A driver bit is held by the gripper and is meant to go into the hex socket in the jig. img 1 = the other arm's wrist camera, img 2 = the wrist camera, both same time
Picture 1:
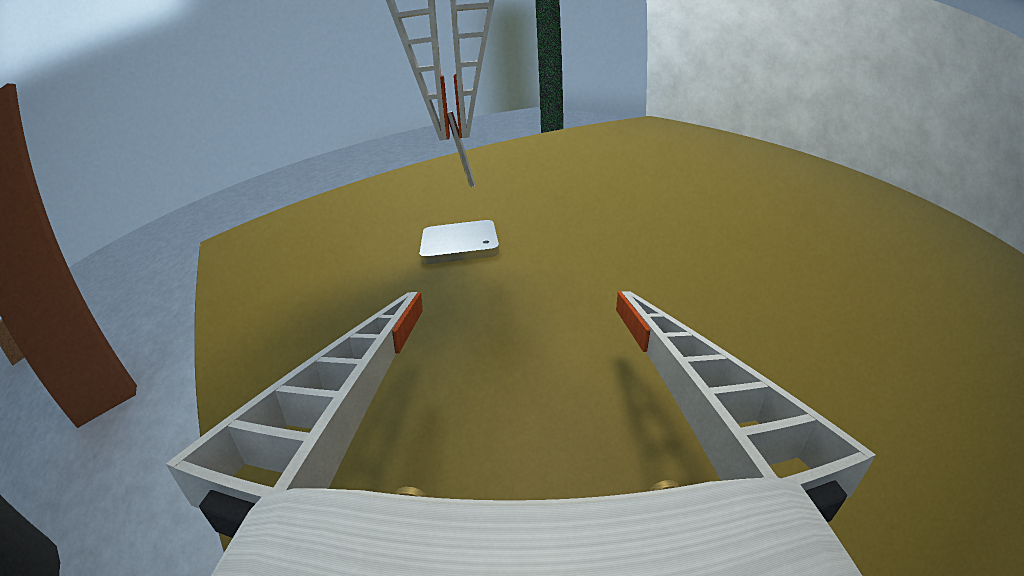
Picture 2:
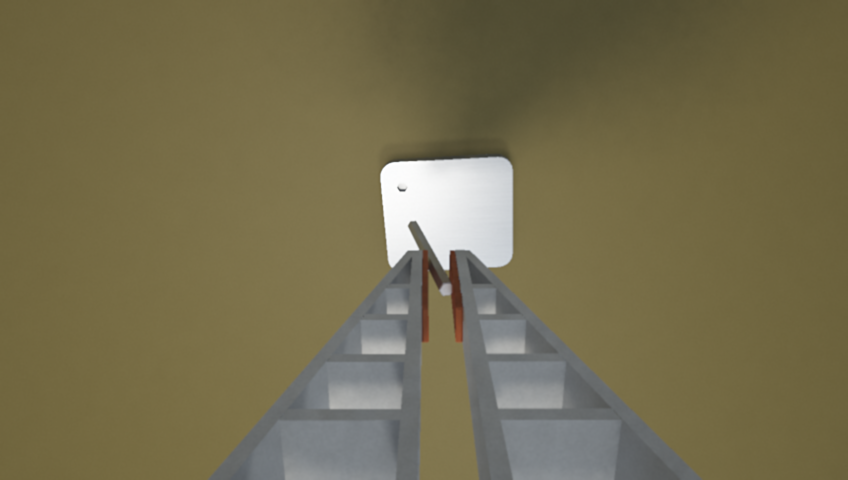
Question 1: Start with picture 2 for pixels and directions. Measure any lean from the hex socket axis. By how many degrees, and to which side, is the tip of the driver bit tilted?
11° to the left
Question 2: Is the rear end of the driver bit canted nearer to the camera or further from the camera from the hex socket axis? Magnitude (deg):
nearer, 1 deg
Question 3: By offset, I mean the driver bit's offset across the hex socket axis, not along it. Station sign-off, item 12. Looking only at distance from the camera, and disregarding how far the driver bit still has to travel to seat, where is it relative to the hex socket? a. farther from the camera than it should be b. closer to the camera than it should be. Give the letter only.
a
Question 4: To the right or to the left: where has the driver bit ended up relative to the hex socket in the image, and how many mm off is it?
To the right, 5.6 mm
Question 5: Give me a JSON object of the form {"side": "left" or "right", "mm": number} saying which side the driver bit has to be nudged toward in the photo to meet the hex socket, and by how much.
{"side": "left", "mm": 5.6}
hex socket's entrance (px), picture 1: [485, 242]
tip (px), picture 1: [472, 186]
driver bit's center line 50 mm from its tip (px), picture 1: [450, 116]
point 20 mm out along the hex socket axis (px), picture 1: [483, 216]
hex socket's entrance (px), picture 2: [402, 187]
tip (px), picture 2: [413, 225]
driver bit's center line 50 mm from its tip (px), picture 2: [444, 284]
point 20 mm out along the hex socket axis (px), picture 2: [400, 201]
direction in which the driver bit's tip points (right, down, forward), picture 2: [-0.20, -0.36, 0.91]
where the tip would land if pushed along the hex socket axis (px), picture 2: [414, 191]
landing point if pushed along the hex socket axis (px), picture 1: [478, 241]
